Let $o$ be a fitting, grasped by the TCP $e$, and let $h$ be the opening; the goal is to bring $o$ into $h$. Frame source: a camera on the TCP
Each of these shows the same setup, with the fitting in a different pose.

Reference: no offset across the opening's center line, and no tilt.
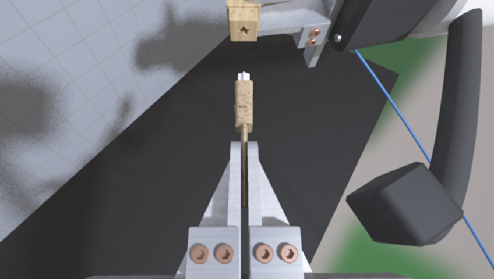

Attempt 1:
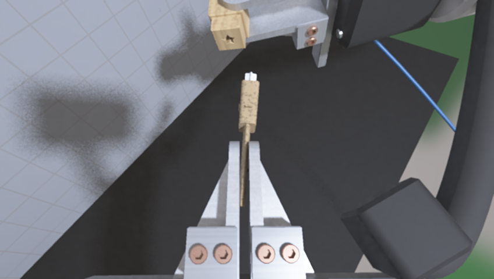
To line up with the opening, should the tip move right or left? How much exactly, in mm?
left, 11.4 mm
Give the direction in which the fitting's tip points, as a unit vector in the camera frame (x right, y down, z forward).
[0.07, -0.94, 0.34]

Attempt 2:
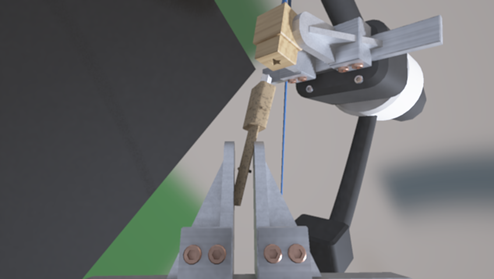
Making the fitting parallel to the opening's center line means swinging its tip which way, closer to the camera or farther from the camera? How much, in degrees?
closer, 10 degrees
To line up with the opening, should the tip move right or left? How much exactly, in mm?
right, 3.2 mm
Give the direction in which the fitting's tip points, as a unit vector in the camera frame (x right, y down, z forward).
[0.23, -0.91, 0.34]

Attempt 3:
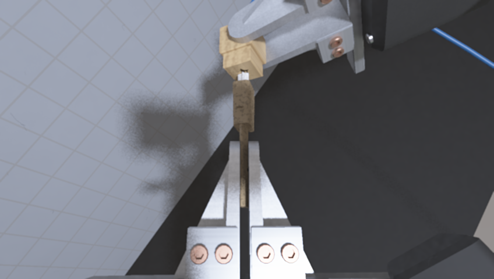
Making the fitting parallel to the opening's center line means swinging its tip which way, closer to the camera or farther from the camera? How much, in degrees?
0 degrees
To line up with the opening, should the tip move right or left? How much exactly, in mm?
left, 0.1 mm
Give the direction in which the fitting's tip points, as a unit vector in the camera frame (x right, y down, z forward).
[-0.01, -0.94, 0.34]

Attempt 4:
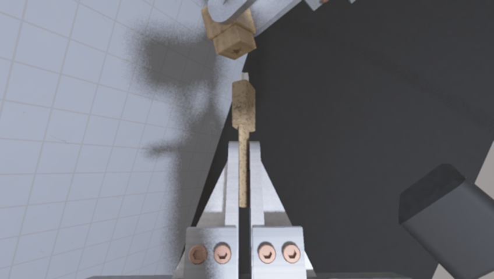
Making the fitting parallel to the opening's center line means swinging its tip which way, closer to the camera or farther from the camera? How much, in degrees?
closer, 16 degrees
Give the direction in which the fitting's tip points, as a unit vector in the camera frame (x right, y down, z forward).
[-0.01, -0.94, 0.34]

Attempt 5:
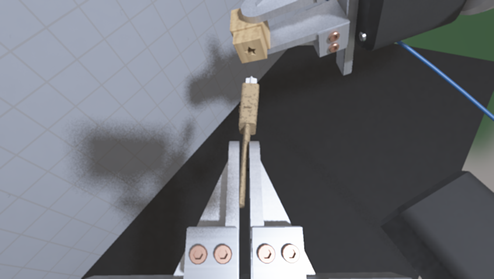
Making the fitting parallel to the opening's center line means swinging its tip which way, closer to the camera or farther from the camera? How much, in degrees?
0 degrees
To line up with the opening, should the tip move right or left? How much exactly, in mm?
left, 0.8 mm
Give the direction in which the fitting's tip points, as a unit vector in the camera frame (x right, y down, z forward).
[0.07, -0.90, 0.44]

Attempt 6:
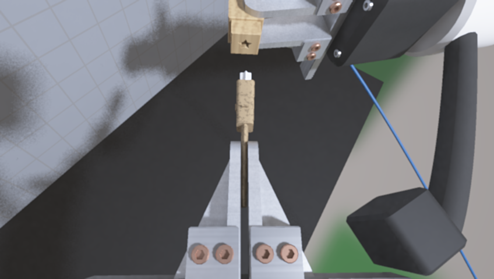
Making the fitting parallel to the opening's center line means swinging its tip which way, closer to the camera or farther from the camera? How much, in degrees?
farther, 1 degree
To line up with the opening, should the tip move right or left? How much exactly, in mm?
left, 0.2 mm
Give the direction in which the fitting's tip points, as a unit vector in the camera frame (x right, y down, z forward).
[0.01, -0.95, 0.33]

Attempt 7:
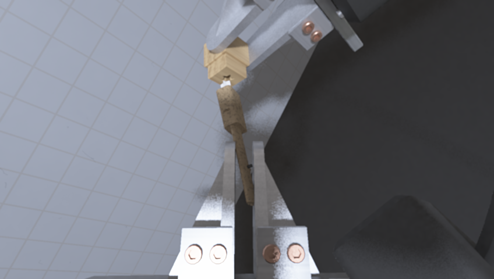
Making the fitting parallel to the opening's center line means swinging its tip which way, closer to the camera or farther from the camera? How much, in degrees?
closer, 7 degrees
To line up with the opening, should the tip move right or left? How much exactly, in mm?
right, 1.0 mm
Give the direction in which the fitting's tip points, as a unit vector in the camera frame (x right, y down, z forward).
[-0.21, -0.85, 0.48]
